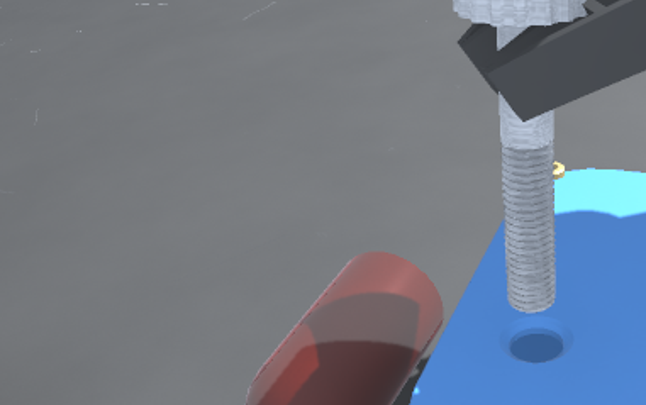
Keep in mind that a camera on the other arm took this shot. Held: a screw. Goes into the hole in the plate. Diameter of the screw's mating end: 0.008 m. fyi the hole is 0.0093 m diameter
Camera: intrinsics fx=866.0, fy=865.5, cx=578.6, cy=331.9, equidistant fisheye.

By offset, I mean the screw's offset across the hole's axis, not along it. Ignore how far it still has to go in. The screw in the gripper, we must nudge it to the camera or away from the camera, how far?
To the camera, 1 mm.
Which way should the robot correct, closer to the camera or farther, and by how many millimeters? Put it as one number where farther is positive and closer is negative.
-1 mm
